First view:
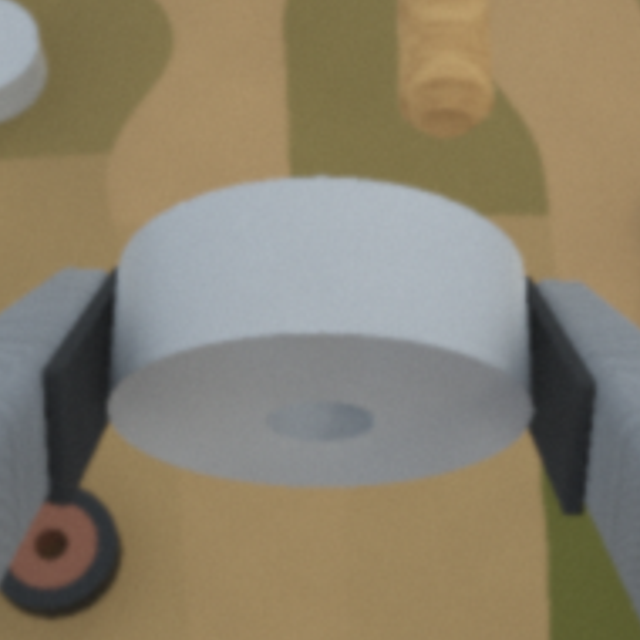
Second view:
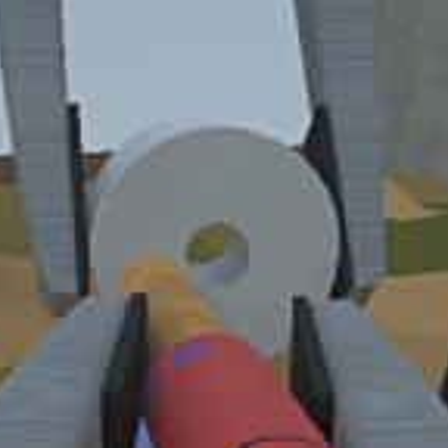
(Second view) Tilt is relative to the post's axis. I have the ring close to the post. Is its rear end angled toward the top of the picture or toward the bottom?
Top
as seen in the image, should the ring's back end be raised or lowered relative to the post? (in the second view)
it should be lowered.
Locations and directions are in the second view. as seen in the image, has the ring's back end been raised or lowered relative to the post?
it's been raised.
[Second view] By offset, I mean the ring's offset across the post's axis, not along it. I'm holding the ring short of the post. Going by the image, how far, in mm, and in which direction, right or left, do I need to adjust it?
11.9 mm, left
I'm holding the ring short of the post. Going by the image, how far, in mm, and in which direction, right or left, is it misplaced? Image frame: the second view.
11.9 mm, right
